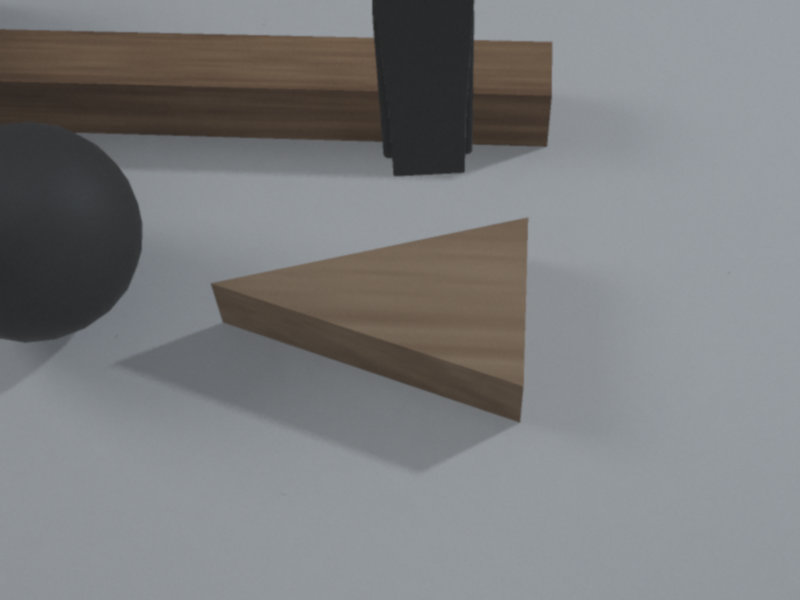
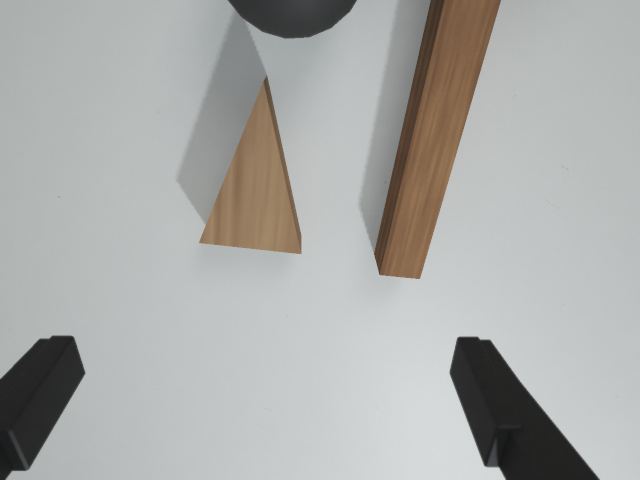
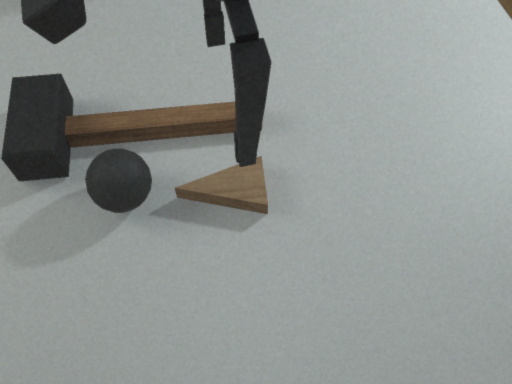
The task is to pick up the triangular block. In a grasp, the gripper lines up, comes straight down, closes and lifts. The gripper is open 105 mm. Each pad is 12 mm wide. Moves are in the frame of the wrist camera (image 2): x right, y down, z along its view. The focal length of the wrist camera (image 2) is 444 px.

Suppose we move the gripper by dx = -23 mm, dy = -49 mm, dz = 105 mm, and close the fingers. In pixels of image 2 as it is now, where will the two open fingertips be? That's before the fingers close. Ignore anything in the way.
(146, 206) and (349, 209)

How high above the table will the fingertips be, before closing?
6 mm

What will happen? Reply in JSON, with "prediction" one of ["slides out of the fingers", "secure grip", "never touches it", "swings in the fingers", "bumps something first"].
{"prediction": "secure grip"}

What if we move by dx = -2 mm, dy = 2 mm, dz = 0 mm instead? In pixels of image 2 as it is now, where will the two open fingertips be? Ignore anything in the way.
(73, 361) and (445, 361)

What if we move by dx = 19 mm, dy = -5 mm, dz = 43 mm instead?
(191, 313) and (467, 314)
